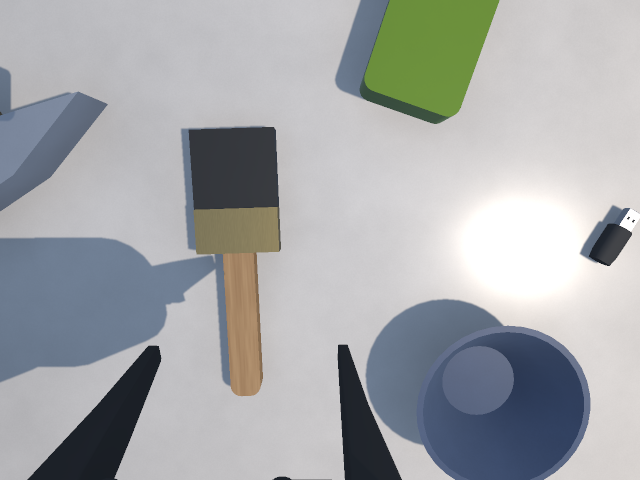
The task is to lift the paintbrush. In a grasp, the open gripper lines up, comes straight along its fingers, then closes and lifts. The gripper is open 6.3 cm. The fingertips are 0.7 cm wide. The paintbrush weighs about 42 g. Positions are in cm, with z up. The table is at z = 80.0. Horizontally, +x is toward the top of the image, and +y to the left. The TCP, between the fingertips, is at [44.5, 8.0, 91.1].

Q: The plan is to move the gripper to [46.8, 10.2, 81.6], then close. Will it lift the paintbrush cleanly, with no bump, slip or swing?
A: No

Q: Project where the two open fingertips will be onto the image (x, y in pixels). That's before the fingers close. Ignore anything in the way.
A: [179, 249] and [290, 249]

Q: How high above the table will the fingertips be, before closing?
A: 1.6 cm
